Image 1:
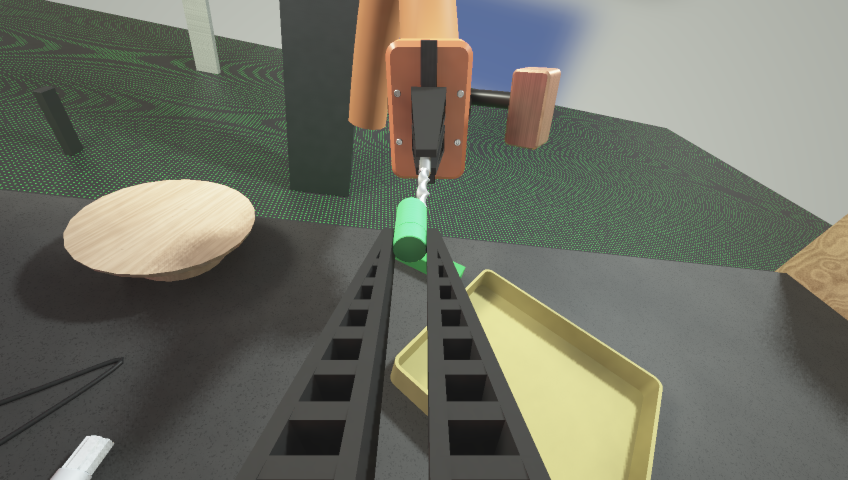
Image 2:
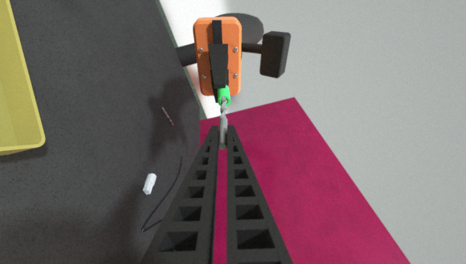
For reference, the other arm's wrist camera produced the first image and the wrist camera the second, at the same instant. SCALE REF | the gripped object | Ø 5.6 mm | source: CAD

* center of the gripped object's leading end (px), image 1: (422, 207)
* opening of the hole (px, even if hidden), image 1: (411, 210)
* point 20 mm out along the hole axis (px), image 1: (413, 185)
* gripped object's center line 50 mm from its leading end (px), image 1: (425, 160)
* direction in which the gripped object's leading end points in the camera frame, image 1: [-0.03, 0.56, -0.83]
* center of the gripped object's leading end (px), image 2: (224, 98)
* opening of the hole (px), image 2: (224, 101)
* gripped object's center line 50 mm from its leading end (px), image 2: (223, 135)
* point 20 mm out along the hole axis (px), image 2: (225, 114)
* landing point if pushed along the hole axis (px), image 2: (224, 97)
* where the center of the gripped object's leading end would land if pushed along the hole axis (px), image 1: (422, 210)
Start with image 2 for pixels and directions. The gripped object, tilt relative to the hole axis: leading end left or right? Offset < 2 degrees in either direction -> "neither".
right
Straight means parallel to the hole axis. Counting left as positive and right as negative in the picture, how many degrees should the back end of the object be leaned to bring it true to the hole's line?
-3°
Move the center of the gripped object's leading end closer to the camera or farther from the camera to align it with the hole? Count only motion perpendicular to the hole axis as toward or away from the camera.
farther
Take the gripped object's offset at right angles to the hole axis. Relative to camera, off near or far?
Near
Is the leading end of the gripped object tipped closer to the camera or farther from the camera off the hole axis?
farther
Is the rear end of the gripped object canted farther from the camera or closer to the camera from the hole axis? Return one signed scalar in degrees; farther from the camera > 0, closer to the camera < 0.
-2
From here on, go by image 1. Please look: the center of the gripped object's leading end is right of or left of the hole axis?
right
